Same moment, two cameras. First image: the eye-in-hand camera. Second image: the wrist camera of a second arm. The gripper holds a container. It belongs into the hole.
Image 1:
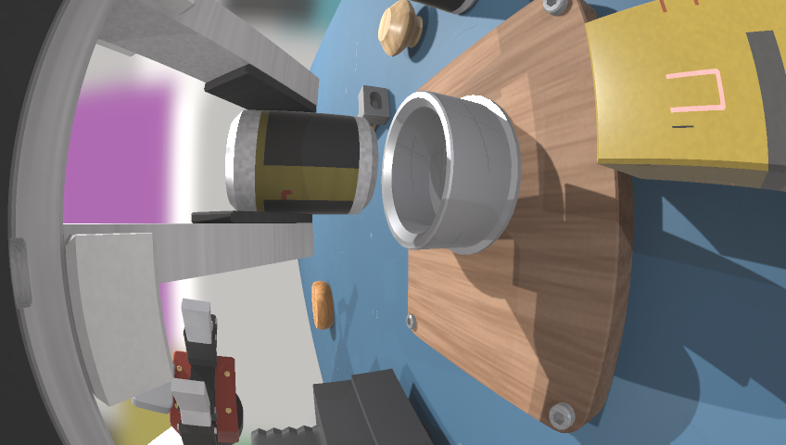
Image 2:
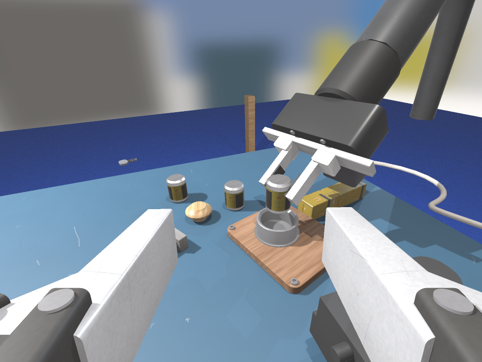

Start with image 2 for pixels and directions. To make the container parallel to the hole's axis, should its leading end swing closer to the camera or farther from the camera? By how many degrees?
0.0°

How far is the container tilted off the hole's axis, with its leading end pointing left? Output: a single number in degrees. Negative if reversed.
0.0
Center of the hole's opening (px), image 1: (407, 169)
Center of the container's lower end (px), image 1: (365, 166)
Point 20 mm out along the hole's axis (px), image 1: (329, 164)
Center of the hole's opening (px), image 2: (277, 217)
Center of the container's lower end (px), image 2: (277, 208)
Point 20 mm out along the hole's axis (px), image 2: (278, 200)
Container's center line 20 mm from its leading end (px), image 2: (278, 189)
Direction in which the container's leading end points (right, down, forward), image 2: [0.03, 0.88, 0.48]
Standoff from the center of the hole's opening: 11.2 mm
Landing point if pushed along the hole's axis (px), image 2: (277, 217)
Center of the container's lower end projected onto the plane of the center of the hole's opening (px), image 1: (407, 169)
